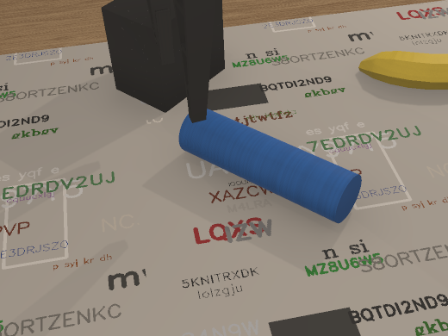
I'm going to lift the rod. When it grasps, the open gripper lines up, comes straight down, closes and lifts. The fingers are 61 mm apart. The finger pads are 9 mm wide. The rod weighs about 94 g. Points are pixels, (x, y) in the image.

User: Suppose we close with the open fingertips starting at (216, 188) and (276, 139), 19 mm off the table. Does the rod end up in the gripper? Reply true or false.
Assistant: true
